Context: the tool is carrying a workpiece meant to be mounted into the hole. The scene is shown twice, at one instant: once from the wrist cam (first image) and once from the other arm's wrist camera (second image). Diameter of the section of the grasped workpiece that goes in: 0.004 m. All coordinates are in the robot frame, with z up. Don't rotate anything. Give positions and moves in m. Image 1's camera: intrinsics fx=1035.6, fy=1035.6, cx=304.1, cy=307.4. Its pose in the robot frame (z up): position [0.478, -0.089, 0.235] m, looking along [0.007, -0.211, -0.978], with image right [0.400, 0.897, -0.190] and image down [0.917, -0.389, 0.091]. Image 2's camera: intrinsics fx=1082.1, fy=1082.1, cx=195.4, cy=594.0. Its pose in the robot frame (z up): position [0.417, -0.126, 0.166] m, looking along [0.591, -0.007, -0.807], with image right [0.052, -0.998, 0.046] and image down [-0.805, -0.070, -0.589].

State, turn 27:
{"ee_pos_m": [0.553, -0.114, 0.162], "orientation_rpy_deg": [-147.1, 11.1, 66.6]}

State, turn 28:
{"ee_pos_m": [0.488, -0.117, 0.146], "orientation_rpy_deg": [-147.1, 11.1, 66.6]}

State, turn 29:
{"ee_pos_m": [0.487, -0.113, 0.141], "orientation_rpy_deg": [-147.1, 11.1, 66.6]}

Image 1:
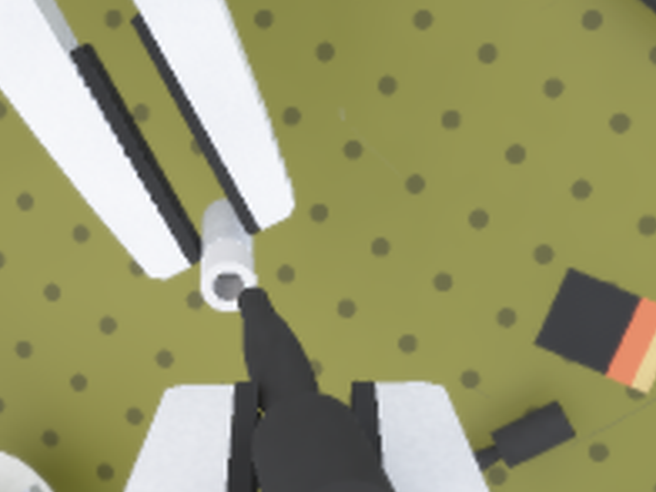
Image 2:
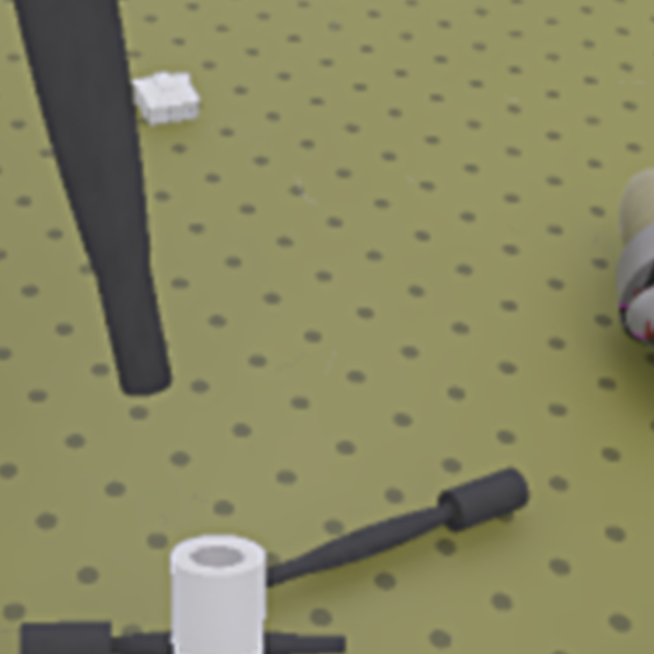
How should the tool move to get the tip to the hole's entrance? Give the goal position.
[0.484, -0.119, 0.126]
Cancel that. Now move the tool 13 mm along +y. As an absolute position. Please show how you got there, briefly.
Now at [0.487, -0.113, 0.141]
Move by [0.000, 0.013, 0.000]
x: 0.487 + 0.000 = 0.487
y: -0.113 + 0.013 = -0.100
z: 0.141 + 0.000 = 0.141
=> [0.487, -0.100, 0.141]
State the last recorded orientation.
[-147.1, 11.1, 66.6]
